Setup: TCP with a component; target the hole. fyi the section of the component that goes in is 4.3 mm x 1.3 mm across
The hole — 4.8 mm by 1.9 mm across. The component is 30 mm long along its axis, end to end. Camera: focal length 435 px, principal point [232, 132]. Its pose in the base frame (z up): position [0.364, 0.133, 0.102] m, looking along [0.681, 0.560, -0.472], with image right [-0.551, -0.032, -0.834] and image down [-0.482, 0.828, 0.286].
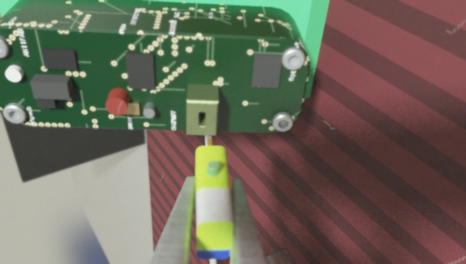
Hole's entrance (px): [202, 119]
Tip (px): [209, 144]
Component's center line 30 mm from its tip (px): [214, 239]
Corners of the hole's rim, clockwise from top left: [198, 112], [205, 112], [205, 126], [198, 126]
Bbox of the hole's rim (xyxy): [198, 112, 205, 126]
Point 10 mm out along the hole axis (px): [201, 142]
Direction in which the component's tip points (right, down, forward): [-0.08, -0.63, 0.77]
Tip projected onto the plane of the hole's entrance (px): [209, 122]
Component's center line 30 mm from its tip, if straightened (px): [208, 236]
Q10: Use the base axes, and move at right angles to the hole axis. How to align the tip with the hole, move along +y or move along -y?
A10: -y
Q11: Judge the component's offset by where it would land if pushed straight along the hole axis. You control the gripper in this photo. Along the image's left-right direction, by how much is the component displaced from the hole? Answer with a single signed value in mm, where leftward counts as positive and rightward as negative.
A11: -2.1 mm
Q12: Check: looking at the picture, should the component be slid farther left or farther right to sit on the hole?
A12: Farther left
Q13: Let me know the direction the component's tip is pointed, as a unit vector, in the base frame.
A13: [0.87, -0.08, -0.48]
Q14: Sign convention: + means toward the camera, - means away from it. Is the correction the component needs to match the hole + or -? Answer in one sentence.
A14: The correction is +.
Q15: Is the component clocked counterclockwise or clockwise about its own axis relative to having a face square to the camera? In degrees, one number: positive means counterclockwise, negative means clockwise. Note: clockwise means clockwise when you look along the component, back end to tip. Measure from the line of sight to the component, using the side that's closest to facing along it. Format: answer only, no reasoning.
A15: -4
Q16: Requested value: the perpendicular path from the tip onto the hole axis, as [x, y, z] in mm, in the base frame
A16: [1.0, -0.9, 1.8]
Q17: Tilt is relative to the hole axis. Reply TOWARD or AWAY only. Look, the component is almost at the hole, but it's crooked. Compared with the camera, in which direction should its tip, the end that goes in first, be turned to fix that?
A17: AWAY
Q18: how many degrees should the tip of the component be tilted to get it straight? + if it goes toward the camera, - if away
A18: -2°
